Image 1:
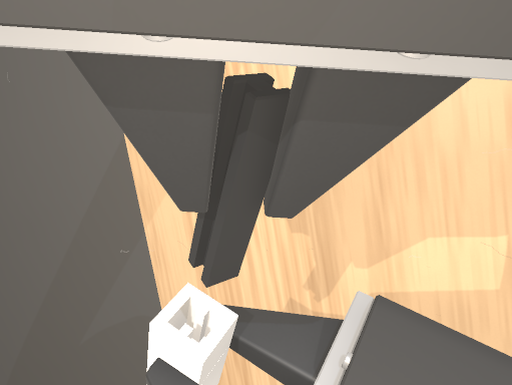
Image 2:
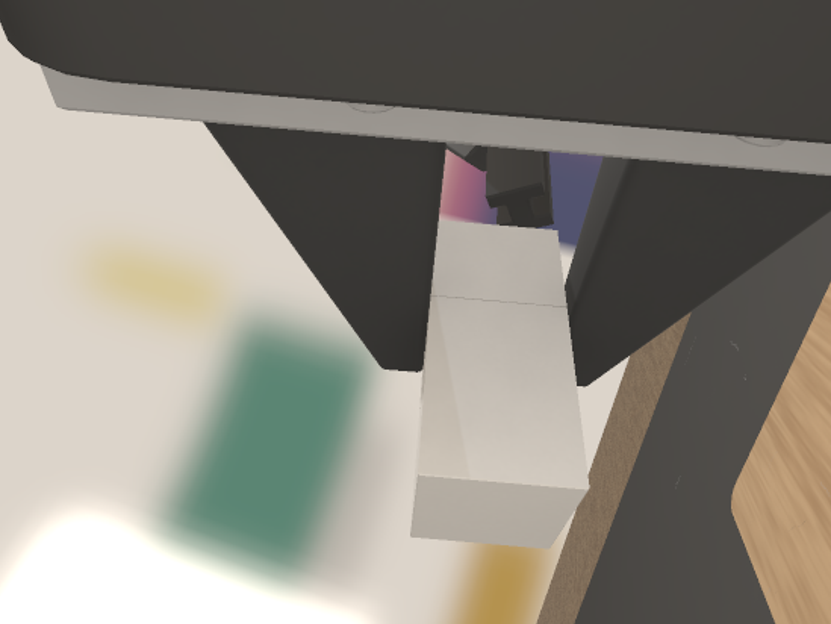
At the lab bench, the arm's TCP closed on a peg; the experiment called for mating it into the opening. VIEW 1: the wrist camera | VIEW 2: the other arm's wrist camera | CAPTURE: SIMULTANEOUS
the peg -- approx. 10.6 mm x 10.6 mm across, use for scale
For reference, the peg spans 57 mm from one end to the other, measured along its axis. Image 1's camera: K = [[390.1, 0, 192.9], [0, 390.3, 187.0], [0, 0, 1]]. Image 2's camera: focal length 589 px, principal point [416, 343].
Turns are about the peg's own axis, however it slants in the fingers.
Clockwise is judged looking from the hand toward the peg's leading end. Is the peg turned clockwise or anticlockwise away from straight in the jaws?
Anticlockwise

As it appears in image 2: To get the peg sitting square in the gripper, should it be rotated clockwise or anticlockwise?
Anticlockwise

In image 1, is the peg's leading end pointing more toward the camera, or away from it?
Away
